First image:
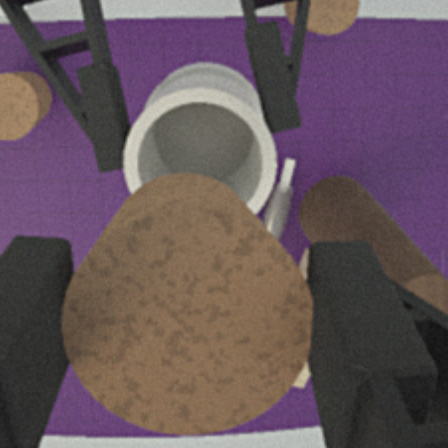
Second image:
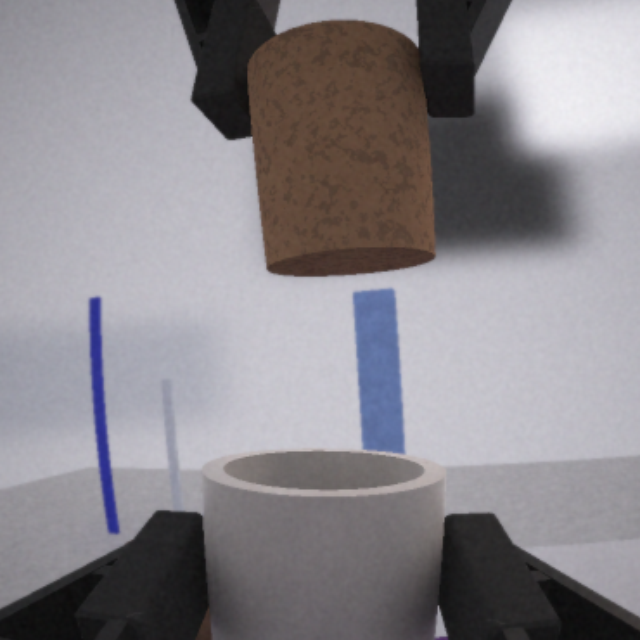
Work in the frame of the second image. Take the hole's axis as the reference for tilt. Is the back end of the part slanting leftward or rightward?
It slants leftward.

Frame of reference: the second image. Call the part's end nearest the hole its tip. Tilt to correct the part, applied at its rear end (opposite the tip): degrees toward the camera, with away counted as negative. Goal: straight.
-4°

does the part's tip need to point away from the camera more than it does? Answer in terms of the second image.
no

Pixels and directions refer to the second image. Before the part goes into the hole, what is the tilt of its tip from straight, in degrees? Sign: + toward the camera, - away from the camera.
-4°

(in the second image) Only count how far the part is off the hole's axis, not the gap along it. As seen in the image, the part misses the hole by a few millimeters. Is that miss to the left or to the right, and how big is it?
To the right, 3.7 mm

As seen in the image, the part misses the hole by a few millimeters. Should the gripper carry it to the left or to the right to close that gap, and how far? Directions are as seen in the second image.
To the left, 3.7 mm

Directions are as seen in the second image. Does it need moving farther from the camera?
No.

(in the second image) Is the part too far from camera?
Yes
